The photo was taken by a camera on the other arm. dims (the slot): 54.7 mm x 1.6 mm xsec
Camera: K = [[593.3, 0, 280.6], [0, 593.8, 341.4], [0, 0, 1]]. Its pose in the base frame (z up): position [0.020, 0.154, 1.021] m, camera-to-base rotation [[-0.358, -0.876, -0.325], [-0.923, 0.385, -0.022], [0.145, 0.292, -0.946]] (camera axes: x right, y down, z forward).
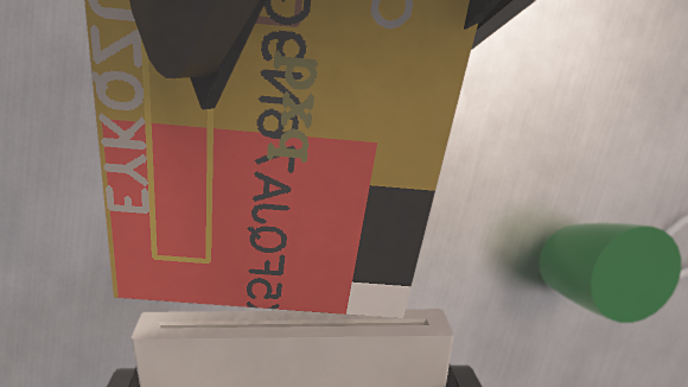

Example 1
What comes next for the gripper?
Tilt the grasped card's tail end 6° left and 5° to the far side, pivoting on its tip. Shift the grasped card 6 mm right and 8 mm to the far side. Then slide it straight in.
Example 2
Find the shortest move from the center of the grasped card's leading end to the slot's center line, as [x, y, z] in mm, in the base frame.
[-0.5, -7.3, -6.9]
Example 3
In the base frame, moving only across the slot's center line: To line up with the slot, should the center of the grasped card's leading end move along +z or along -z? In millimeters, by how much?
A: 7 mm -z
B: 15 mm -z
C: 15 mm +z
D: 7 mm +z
A
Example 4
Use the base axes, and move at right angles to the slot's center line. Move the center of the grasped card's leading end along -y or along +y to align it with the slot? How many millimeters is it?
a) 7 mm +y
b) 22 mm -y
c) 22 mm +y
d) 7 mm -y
d
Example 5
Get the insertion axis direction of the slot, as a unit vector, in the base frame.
[-0.92, 0.30, -0.25]
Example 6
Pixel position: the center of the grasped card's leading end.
(260, 307)
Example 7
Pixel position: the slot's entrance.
(291, 323)
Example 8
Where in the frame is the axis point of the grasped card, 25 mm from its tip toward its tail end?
(270, 178)
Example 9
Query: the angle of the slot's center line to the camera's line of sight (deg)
60
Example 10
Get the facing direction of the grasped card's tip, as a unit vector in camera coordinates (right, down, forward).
[-0.09, 0.80, 0.60]
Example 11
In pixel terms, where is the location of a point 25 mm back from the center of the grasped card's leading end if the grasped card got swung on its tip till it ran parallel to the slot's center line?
(254, 173)
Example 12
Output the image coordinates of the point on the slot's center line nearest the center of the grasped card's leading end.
(291, 287)
